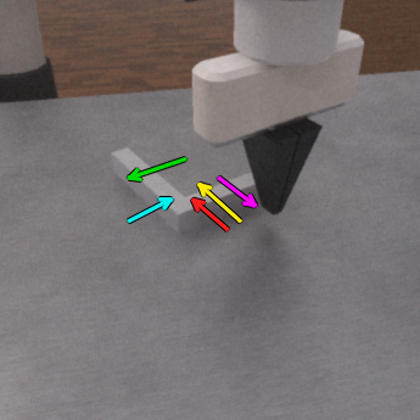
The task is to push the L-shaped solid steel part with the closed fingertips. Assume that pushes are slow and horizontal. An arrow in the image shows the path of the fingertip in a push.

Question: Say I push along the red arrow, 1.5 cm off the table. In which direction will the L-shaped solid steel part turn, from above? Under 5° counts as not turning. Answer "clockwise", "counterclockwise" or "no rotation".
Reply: no rotation
